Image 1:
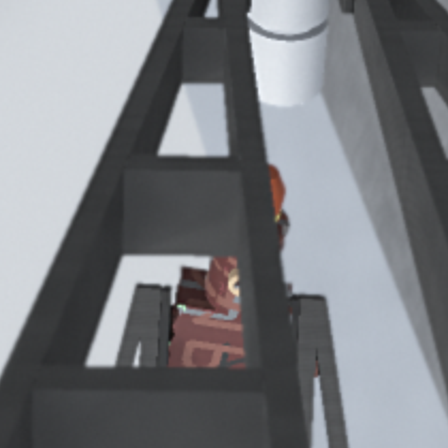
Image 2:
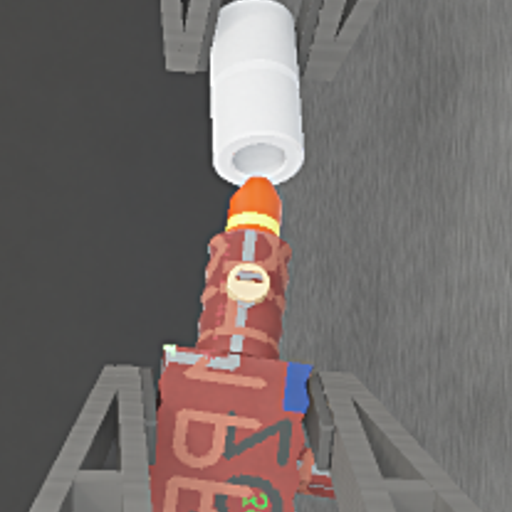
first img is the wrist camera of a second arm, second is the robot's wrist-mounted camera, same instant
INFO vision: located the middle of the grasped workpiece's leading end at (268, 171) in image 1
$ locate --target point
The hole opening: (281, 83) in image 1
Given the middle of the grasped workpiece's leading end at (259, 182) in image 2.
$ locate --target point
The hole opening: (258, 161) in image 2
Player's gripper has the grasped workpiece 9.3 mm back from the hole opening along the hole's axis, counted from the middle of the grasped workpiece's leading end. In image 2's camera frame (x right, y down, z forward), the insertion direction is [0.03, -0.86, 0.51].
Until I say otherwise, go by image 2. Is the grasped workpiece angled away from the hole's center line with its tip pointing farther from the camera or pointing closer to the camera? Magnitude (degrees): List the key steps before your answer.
If it were straight, the grasped workpiece would be seen about 52° from end-on
It's seen about 58° from end-on
Its tail end leans 58 - 52 = 6° farther from the camera, so its tip points closer to the camera
Answer: Closer, 6 deg
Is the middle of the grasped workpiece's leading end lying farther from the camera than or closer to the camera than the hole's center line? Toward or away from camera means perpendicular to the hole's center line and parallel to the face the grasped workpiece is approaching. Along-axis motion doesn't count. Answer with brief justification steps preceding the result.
Image 2: tip at (259, 182), hole at (258, 161)
Image 1: tip at (268, 171), hole at (281, 83)
Let g be the gap along the axis, d the offset away from image 2's camera, and s the offset to the right in image 2
s ≈ -0.1 mm
In image 2 it looks 2.5 mm out along the axis: 0.78 g + 0.63 d = 2.5
In image 1 it looks 11.9 mm out along the axis: 0.83 g - 0.56 d + 0.06 s = 11.9
Solving: g = 9.3 mm, d = -7.5 mm
Answer: Closer
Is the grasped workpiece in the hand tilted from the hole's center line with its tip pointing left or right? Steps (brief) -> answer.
Tip at (259, 182)
30 mm back along its center line: (229, 410)
If it were straight, that would be at (271, 398)
The difference has a component of 41.9 px left
At about 9.13 px/mm, that's 41.9 / 9.13 = 4.6 mm
Its tail end leans asin(4.6 / 30) = 9° that way, so its tip points right
Answer: Right
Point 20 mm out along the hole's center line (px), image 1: (273, 200)
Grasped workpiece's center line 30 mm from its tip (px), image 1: (229, 316)
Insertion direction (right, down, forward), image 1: [0.02, -0.88, -0.47]
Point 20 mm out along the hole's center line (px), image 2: (266, 293)
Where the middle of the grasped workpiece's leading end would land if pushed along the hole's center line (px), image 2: (255, 122)
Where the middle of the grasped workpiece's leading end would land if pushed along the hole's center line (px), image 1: (272, 114)
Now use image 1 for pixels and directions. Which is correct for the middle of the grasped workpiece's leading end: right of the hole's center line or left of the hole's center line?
Left
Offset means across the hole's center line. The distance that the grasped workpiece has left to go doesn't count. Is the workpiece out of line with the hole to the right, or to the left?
left
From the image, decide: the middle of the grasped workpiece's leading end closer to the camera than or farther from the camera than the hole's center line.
Closer
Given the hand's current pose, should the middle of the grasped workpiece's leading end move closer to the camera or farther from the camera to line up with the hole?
Farther
